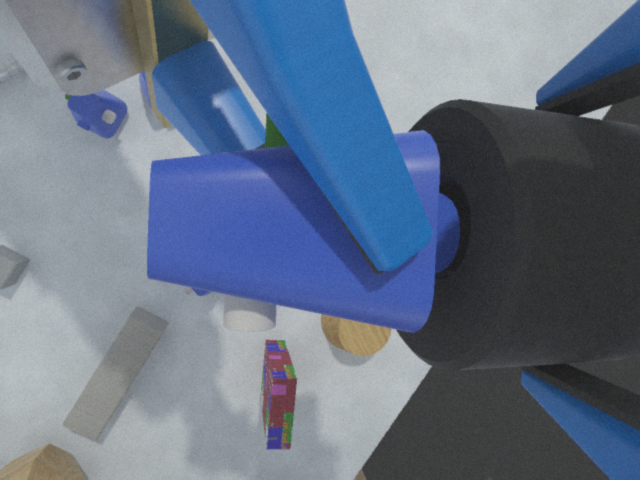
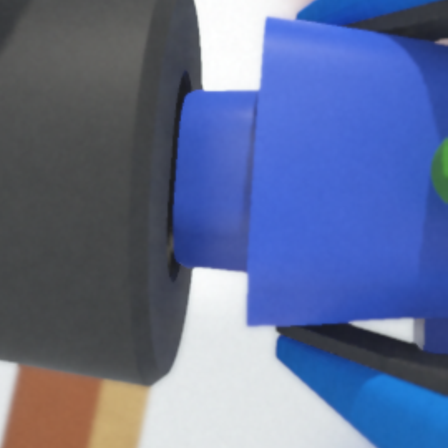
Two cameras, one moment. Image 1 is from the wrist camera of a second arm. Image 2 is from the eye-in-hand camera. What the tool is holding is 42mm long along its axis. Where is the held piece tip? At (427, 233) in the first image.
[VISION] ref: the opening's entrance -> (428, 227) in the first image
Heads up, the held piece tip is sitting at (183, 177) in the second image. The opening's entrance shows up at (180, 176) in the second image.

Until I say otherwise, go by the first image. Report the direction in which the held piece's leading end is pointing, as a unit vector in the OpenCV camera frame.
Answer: [0.96, 0.04, 0.29]

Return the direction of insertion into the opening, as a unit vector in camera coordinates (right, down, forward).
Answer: [0.96, 0.03, 0.29]

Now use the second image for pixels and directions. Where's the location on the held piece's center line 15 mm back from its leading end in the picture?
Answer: (346, 185)

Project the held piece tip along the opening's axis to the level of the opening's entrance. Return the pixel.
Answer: (181, 177)

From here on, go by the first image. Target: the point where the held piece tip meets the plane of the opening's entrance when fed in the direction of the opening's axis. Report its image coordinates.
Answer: (428, 233)

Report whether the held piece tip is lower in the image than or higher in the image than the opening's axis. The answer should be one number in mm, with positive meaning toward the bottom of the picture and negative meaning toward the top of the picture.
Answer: 1

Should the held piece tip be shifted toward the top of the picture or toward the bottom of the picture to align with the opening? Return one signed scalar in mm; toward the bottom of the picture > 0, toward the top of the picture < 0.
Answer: -1

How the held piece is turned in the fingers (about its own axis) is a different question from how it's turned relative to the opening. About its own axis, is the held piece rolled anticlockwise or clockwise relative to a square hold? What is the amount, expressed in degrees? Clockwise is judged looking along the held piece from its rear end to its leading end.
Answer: 8° clockwise

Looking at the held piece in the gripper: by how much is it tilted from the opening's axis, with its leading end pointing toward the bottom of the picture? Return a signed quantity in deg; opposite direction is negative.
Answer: 0

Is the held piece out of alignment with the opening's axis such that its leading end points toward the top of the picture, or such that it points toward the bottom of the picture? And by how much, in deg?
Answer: 0°

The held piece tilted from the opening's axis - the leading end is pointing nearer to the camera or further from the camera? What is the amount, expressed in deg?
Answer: 0°

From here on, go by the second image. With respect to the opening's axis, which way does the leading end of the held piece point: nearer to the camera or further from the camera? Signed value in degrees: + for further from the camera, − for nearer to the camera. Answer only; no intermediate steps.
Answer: 0
